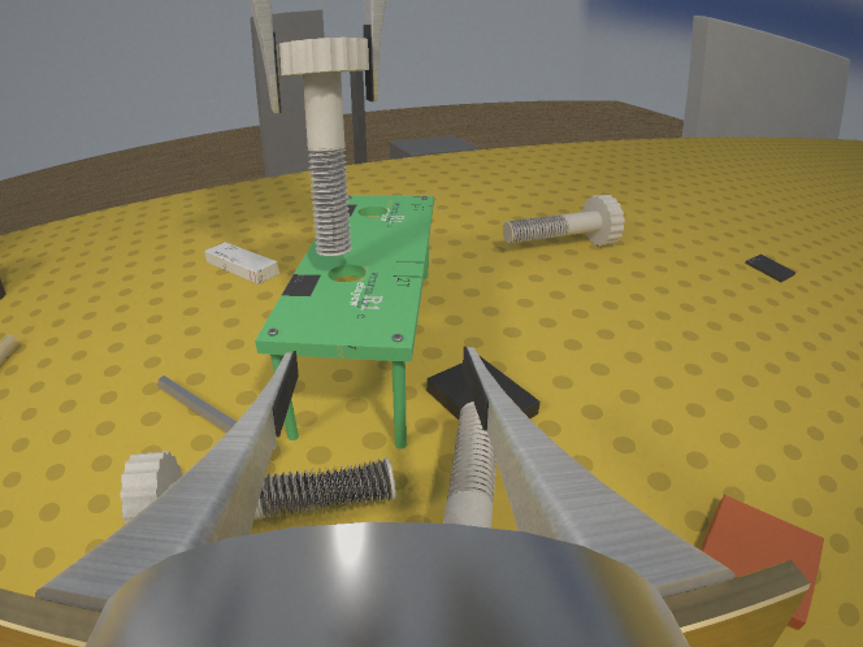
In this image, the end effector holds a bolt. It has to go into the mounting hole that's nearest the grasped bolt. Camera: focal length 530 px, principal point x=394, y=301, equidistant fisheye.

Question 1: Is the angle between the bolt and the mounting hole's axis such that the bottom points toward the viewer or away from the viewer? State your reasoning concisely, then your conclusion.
If it were straight, the bolt would be seen about 66° from end-on
It's seen about 72° from end-on
Its top leans 72 - 66 = 6° away from the viewer, so its bottom points toward the viewer
Final answer: toward
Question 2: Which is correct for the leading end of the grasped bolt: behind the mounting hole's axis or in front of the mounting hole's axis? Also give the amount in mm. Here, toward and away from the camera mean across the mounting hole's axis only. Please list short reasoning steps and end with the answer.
Bottom at x=334, y=251, mounting hole at x=346, y=273
Gap along the axis ≈ 10.5 mm
Pushed straight in, it lands at x=335, y=272
Its miss has a component of 1.6 px away from the viewer
Scale that way ≈ 1.01 px/mm
Offset = 1.6 / 1.01 = 1.6 mm
Final answer: 1.6 mm behind
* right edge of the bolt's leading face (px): x=350, y=249
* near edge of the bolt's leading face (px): x=334, y=256
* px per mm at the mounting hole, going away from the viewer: 1.0
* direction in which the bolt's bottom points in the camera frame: [0.04, 0.91, 0.41]
